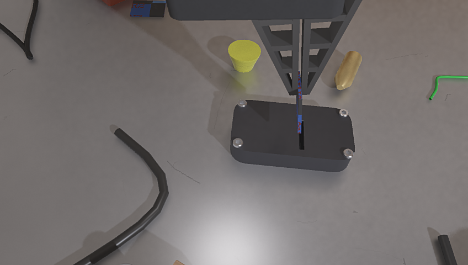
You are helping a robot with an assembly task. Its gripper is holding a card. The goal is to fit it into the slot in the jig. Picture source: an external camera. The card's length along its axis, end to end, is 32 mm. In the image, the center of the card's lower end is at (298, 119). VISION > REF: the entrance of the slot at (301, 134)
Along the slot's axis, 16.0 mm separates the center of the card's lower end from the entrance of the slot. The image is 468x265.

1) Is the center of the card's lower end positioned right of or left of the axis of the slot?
Left

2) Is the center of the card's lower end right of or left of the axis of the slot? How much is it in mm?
5 mm left

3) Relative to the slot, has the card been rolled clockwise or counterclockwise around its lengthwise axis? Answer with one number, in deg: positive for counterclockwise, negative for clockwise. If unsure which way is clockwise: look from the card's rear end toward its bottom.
+2

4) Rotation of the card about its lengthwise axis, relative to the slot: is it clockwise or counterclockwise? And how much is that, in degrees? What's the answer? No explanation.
2 deg counterclockwise

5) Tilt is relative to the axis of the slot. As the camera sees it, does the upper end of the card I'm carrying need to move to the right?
Yes

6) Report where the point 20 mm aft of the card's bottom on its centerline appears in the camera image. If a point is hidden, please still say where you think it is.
(299, 98)

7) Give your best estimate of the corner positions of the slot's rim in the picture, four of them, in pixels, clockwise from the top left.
(298, 120), (303, 120), (304, 149), (299, 149)

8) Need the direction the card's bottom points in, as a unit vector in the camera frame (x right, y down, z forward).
[0.12, 0.62, 0.78]

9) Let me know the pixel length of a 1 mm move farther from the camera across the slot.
1.1

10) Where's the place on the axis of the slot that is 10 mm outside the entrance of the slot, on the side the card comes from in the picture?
(304, 125)

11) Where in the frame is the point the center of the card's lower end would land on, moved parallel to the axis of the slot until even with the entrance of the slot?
(294, 133)

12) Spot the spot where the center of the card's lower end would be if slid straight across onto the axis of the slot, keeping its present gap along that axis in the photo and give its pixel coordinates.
(305, 119)
